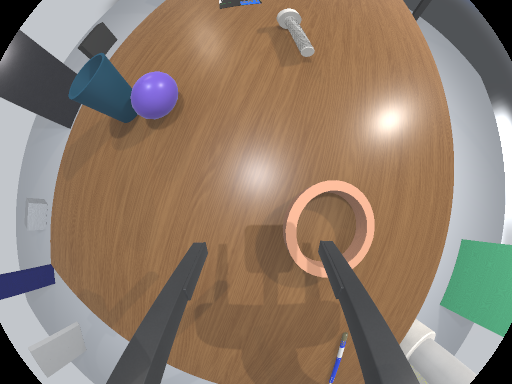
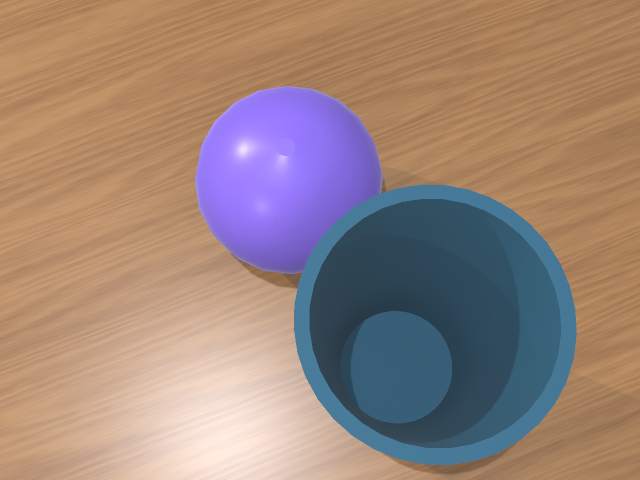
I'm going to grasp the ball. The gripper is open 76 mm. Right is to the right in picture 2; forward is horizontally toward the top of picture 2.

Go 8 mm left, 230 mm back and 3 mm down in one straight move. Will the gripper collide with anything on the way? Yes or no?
Yes
